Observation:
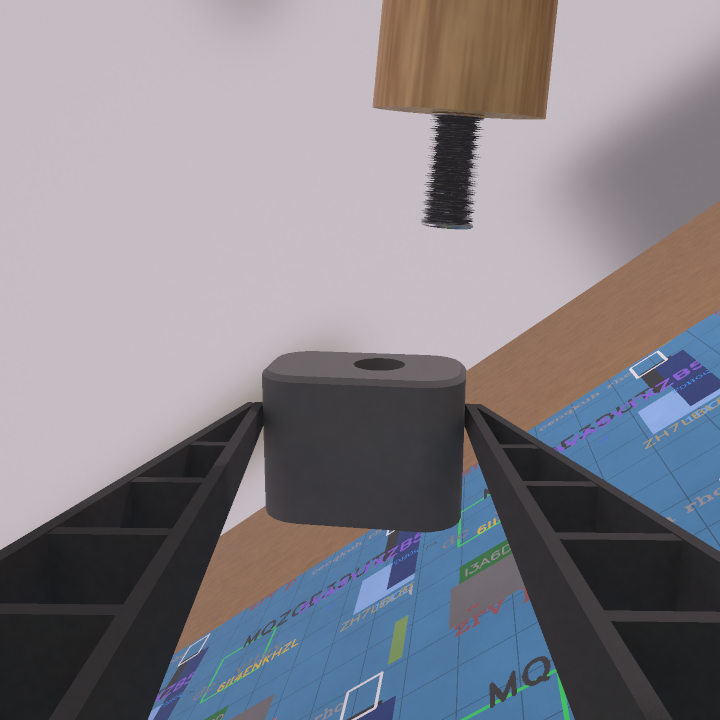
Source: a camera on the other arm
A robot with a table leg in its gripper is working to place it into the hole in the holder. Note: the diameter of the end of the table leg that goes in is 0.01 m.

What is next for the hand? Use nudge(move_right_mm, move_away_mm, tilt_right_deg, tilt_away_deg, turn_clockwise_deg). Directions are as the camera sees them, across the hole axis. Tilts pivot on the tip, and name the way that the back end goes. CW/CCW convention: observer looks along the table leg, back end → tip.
nudge(-12.5, 6.2, -4, 2, 0)
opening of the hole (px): (379, 364)
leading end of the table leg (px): (446, 226)
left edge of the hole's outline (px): (353, 363)
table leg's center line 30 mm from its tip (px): (464, 52)
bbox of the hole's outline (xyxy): [353, 358, 405, 370]
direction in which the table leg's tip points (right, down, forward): [-0.07, 0.96, 0.27]
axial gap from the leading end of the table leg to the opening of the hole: 28.0 mm
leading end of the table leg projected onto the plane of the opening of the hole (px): (442, 373)
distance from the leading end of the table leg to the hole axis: 14.0 mm
